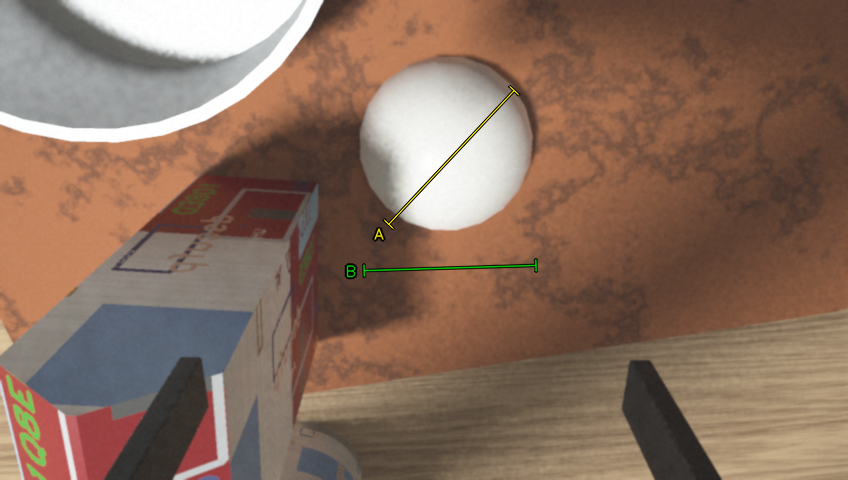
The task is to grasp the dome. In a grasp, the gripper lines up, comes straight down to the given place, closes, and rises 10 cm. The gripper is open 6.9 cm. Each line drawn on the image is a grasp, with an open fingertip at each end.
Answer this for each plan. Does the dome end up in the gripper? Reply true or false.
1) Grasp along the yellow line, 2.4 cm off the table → false
